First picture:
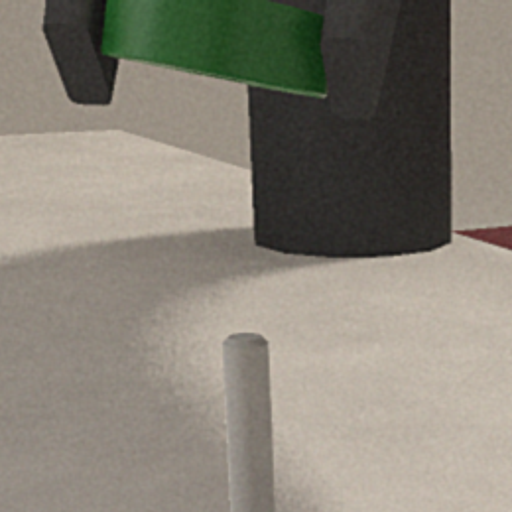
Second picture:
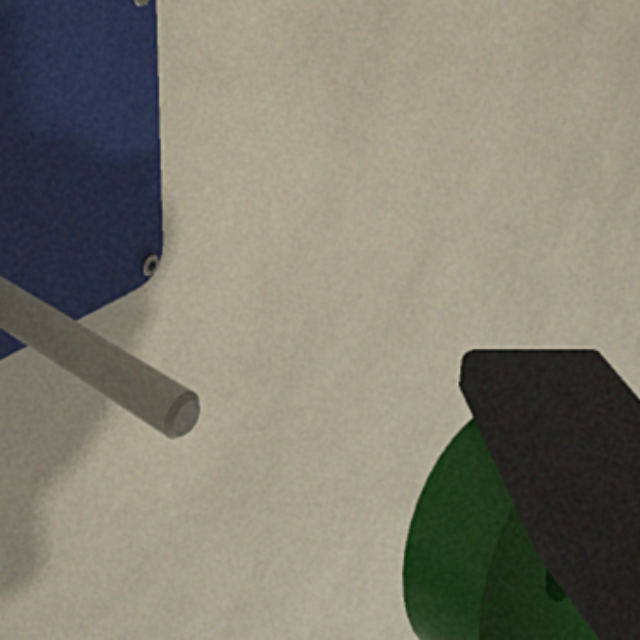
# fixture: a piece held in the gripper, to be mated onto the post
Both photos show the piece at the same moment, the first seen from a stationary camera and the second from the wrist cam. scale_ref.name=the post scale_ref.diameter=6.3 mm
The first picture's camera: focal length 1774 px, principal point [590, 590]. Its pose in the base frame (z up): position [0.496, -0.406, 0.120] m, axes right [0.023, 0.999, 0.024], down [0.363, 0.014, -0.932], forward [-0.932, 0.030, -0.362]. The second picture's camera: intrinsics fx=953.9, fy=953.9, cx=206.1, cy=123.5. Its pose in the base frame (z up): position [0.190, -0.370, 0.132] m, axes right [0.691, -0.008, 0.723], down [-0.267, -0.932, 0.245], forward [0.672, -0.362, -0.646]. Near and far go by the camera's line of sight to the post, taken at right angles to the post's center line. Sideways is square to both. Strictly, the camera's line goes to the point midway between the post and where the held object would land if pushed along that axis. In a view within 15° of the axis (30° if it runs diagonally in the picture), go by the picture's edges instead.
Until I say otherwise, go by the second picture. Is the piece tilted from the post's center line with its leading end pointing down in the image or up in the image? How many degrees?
Down, 1°
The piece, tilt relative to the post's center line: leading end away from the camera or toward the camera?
Away
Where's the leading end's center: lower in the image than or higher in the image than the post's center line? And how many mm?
Higher, 6.9 mm
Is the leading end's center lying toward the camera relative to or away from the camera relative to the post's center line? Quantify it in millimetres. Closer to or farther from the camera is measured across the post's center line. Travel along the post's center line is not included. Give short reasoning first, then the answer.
The second picture: leading end at [487, 523], post at [187, 418]
The first picture: leading end at [215, 76], post at [245, 336]
Let g be the gap along the axis, d the offset away from the second picture's camera, and s the offset downward in the second picture
s ≈ -6.9 mm
In the second picture it looks 32.9 mm out along the axis: 0.83 g + 0.56 d + 0.02 s = 32.9
In the first picture it looks -2.1 mm across the axis (right is positive): -0.83 d - 0.56 s = -2.1
Solving: g = 35.0 mm, d = 7.2 mm
So: Away, 7.2 mm
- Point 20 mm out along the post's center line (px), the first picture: [238, 187]
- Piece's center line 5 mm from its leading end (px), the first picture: [221, 34]
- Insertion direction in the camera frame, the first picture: [-0.02, 0.93, 0.36]
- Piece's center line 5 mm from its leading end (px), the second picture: [528, 545]
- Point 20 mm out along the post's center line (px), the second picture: [317, 499]
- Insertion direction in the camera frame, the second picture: [-0.72, -0.24, 0.65]
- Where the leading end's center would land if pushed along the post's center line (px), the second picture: [241, 384]
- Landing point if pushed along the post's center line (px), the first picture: [229, 353]
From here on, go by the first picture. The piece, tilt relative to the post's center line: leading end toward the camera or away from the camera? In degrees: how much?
Toward, 6°
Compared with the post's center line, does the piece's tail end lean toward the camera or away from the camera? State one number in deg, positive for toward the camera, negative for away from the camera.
-6
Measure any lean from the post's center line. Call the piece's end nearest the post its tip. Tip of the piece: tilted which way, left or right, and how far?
11° to the left
